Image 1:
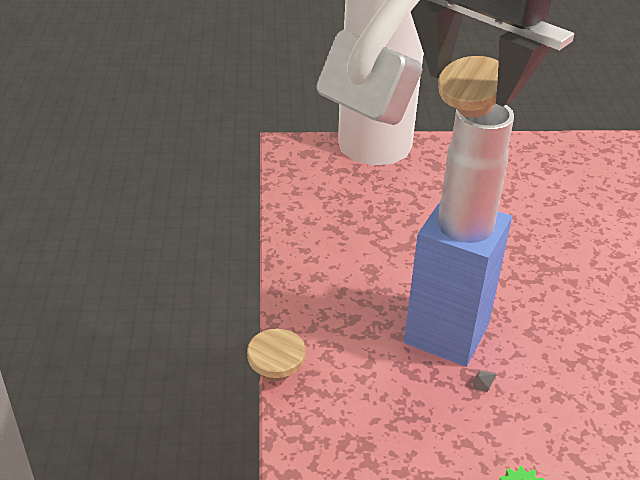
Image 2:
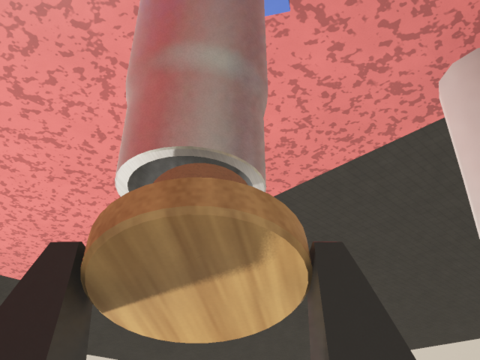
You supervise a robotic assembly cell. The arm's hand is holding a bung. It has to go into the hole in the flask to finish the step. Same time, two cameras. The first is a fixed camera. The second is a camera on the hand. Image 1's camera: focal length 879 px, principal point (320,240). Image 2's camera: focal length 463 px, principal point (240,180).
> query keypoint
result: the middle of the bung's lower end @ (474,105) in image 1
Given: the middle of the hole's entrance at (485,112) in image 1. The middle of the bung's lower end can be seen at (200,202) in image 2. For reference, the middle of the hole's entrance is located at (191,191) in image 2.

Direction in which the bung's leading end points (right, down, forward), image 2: [-0.05, -0.68, 0.73]
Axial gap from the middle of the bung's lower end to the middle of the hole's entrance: 8 mm
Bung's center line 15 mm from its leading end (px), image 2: (199,254)

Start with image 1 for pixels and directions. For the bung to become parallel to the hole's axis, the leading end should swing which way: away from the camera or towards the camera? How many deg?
12° towards

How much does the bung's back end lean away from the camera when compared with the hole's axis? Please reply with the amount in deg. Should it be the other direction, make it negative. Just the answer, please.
-12
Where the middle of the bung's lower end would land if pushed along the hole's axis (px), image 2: (202,172)

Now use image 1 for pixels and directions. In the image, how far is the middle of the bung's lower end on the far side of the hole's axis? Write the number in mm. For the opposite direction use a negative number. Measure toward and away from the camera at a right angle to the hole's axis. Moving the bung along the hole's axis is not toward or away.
-6

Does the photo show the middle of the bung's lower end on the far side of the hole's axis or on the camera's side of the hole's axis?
Camera's side
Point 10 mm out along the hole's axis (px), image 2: (189,226)
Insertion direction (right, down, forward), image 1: [-0.03, 0.76, 0.65]
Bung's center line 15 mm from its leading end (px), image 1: (473,87)

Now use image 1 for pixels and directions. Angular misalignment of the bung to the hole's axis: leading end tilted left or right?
Right

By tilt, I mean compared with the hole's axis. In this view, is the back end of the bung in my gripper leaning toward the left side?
Yes
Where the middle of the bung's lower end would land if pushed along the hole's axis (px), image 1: (473,115)

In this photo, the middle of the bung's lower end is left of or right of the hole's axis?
Left
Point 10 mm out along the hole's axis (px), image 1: (487,99)
